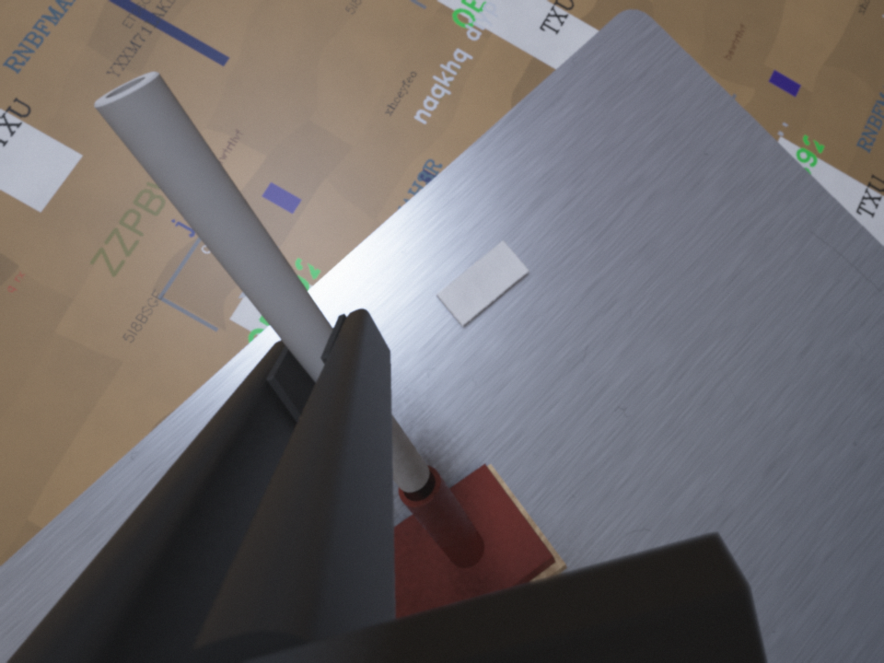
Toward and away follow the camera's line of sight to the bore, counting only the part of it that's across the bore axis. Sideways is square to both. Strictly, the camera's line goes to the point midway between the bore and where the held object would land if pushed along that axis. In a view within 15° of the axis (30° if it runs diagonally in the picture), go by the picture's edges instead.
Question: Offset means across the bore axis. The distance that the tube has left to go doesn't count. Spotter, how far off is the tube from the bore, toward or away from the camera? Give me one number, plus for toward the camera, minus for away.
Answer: +6 mm
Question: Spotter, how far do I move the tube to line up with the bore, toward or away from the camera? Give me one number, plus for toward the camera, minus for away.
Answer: -6 mm
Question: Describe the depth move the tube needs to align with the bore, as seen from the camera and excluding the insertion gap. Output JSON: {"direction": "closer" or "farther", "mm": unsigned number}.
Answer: {"direction": "farther", "mm": 6}
